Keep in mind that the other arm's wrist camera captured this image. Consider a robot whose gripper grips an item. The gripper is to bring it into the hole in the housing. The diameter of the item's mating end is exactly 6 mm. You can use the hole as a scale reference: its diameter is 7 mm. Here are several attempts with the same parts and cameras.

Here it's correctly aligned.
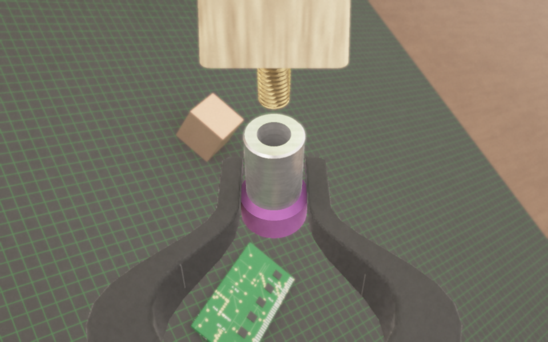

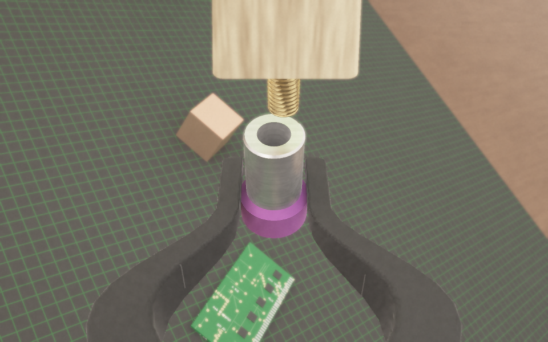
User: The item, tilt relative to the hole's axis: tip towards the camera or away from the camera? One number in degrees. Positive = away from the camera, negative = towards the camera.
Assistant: 0
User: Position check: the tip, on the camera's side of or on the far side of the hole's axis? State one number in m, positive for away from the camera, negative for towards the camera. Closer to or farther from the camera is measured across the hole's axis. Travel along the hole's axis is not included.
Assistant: 0.000
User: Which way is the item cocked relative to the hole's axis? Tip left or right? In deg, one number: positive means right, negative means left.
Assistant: 0
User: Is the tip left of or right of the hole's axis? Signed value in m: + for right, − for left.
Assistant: 0.002
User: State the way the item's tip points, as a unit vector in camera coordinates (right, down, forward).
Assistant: [0.00, 0.66, 0.75]

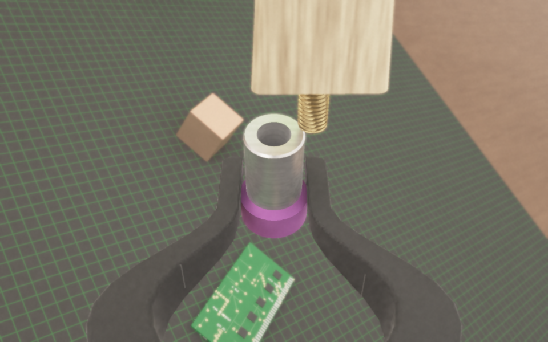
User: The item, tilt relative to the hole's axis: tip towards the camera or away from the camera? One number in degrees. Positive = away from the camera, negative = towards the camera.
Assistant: -4
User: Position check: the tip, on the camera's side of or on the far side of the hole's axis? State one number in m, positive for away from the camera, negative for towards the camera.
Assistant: 0.002
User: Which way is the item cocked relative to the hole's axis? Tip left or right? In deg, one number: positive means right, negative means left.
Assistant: 1
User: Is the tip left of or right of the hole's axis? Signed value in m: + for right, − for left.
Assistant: 0.008
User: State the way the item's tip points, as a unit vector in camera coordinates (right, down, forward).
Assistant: [0.01, 0.70, 0.71]

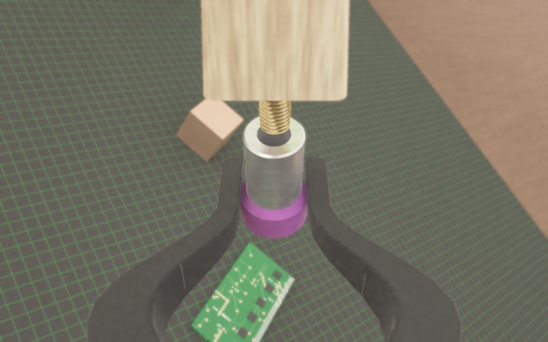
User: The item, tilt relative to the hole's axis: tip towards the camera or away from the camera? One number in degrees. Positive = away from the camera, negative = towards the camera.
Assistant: 0
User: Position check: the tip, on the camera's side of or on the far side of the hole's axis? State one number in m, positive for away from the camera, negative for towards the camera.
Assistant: -0.001
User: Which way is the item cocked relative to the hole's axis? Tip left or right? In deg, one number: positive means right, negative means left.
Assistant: 0
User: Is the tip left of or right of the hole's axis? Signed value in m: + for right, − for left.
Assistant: 0.000
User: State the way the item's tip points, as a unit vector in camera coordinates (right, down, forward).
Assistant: [0.00, 0.65, 0.76]

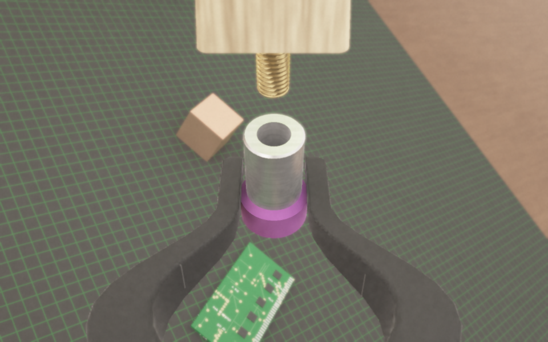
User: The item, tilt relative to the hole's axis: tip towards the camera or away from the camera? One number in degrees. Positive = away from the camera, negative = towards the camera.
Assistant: 0
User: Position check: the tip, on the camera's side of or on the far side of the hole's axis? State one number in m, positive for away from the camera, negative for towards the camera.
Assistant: 0.000
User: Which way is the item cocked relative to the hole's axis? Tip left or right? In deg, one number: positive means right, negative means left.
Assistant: 0
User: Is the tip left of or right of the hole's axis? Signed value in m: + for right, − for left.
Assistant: 0.000
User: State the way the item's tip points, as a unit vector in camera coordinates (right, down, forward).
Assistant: [0.00, 0.65, 0.76]
